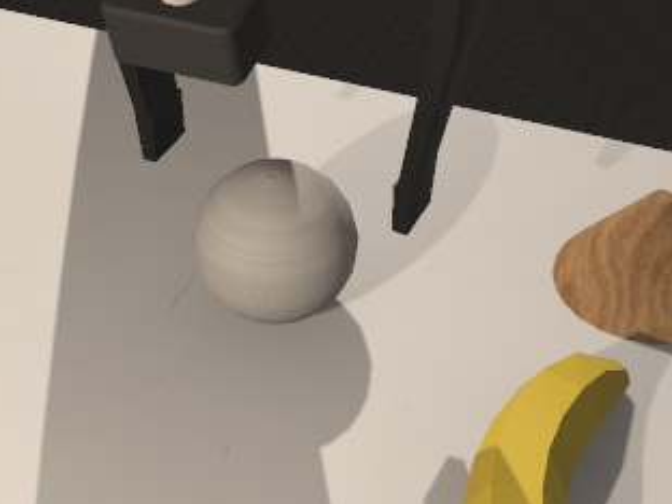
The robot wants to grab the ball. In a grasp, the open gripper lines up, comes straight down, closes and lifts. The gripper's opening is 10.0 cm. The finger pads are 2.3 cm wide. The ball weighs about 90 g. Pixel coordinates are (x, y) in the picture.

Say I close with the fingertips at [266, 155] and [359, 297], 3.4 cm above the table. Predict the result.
It's held firmly, and lifts cleanly.
